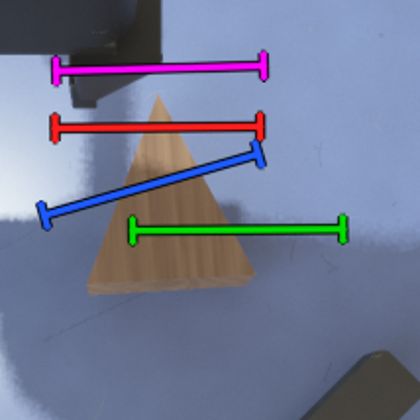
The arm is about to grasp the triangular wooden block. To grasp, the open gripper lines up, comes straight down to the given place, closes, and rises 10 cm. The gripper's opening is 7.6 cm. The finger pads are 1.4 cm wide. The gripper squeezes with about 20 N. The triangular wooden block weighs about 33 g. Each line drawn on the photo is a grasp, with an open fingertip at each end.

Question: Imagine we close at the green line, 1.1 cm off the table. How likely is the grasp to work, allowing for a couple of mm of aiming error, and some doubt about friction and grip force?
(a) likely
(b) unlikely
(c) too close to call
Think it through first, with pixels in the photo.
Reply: Open fingertips: [132, 230] and [342, 229]
Way in: a finger hits the triangular wooden block at [115, 243].
Answer: b
